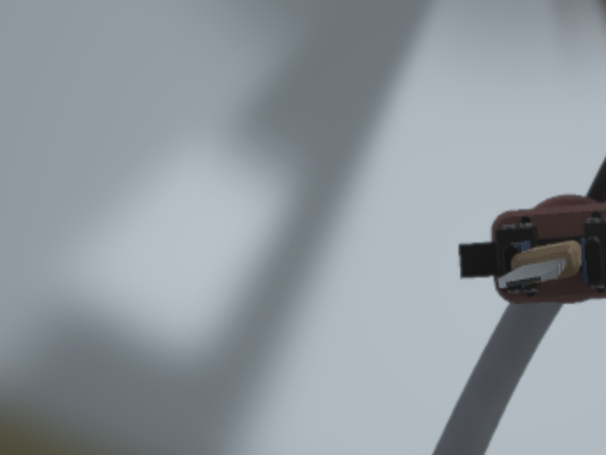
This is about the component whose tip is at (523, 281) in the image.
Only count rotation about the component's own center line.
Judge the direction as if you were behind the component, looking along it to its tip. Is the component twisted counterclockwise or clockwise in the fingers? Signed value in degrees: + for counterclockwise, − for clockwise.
-6.7

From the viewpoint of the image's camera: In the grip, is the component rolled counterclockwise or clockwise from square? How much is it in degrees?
counterclockwise, 6.7°

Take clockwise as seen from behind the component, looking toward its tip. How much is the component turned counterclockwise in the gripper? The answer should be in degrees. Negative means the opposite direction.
-6.7

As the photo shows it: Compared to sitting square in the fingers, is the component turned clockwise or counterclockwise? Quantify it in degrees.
counterclockwise, 6.7°
